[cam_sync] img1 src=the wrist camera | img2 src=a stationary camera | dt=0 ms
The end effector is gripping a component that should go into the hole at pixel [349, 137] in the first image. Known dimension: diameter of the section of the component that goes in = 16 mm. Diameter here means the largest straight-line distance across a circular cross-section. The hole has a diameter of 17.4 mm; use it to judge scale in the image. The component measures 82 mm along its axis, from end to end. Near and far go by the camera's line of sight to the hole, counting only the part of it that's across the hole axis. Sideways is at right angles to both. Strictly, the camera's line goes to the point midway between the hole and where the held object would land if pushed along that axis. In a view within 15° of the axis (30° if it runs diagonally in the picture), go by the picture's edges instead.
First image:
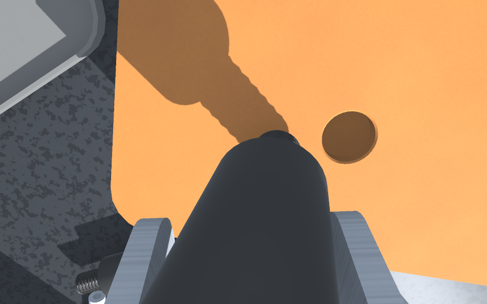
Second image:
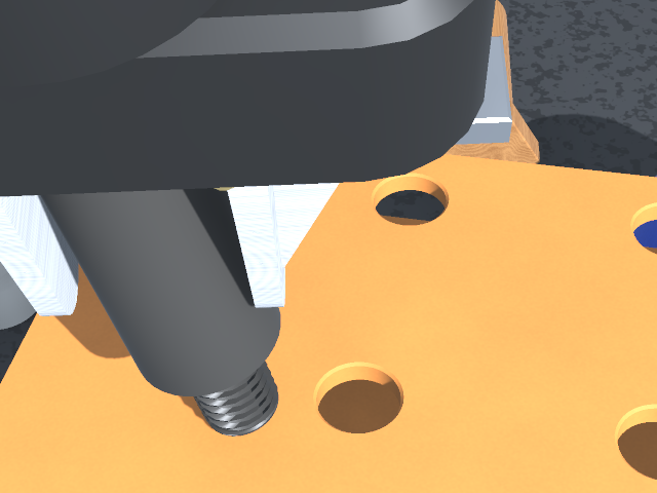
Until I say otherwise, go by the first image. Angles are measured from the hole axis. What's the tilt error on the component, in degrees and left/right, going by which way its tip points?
10.4° right
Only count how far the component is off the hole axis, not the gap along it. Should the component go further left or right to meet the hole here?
right
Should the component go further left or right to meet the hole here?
right
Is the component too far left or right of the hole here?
left
